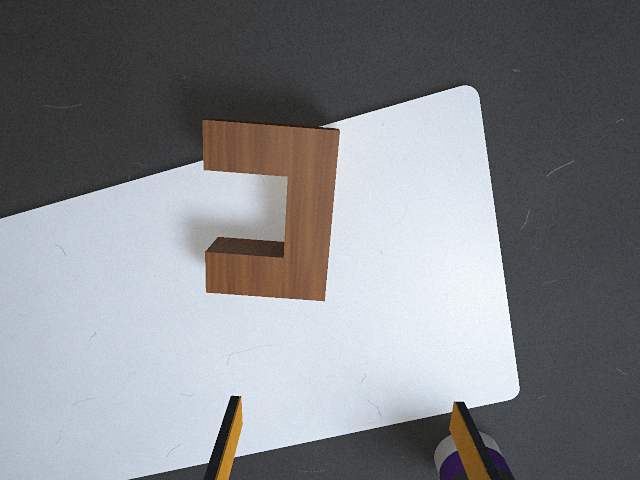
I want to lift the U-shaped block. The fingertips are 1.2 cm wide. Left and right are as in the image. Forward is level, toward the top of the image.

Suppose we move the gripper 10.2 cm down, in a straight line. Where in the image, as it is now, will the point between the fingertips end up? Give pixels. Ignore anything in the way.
(337, 284)

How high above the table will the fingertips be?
3.5 cm

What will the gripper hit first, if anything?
Nothing
